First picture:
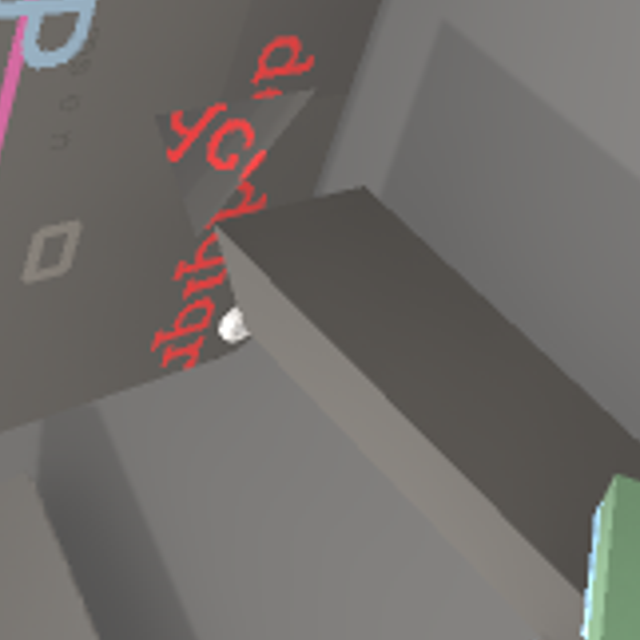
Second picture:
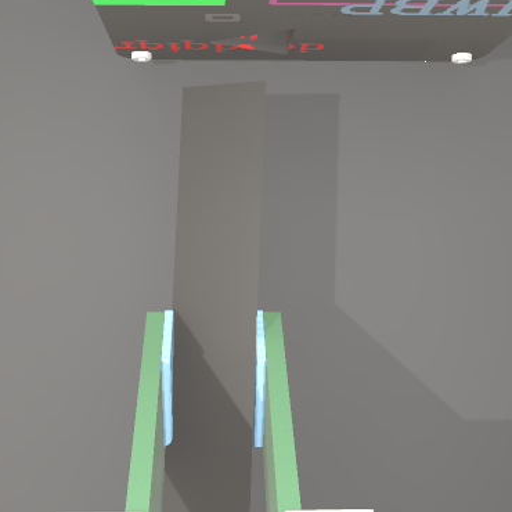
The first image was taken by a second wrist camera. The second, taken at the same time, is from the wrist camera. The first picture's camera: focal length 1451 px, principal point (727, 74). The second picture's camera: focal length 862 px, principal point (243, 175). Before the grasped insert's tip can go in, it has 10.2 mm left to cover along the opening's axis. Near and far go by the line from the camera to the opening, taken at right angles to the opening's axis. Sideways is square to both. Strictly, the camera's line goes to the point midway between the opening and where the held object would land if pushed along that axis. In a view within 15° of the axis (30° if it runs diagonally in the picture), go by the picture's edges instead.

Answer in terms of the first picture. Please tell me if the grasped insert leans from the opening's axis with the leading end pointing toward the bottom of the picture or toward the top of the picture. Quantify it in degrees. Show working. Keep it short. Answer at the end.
Leading end at (275, 245)
30 mm back along its center line: (467, 435)
If it were straight, that would be at (473, 425)
The difference has a component of 11.5 px toward the bottom of the picture
At about 10.96 px/mm, that's 11.5 / 10.96 = 1.0 mm
Its rear end leans asin(1.0 / 30) = 2° that way, so its leading end points toward the top of the picture
So: Up, 2°
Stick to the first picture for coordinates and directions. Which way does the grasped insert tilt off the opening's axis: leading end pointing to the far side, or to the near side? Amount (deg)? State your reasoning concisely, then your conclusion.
Leading end at (275, 245)
30 mm back along its center line: (467, 435)
If it were straight, that would be at (473, 425)
The difference has a component of 2.8 px to the far side
At about 4.08 px/mm, that's 2.8 / 4.08 = 0.7 mm
Its rear end leans asin(0.7 / 30) = 1° that way, so its leading end points to the near side
So: Near side, 1°
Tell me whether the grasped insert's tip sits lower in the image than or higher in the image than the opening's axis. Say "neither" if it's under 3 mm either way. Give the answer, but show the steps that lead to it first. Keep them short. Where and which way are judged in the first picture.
Leading end at (275, 245), opening at (225, 148)
Gap along the axis ≈ 10.2 mm
Pushed straight in, it lands at (216, 191)
Its miss has a component of 38.0 px toward the bottom of the picture
Scale that way ≈ 9.87 px/mm
Offset = 38.0 / 9.87 = 3.9 mm
So: Lower
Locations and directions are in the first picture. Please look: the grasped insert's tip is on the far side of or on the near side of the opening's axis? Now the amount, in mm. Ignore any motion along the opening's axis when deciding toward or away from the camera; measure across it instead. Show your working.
The first picture: leading end at (275, 245), opening at (225, 148)
The second picture: leading end at (236, 89), opening at (263, 42)
Let g be the gap along the axis, d the offset away from the first picture's camera, and s the offset downward in the first picture
s ≈ 3.8 mm
In the first picture it looks 10.6 mm out along the axis: 0.8 g + 0.6 d - 0.01 s = 10.6
In the second picture it looks -5.7 mm across the axis (right is positive): -0.7 d - 0.71 s = -5.7
Solving: g = 10.1 mm, d = 4.3 mm
So: Far side, 4.3 mm
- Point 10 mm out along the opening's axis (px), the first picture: (285, 201)
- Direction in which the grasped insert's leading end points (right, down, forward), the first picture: [-0.73, -0.56, 0.39]
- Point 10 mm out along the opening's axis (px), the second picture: (263, 88)
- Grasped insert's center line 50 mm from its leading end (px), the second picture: (226, 330)
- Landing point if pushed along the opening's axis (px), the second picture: (236, 42)
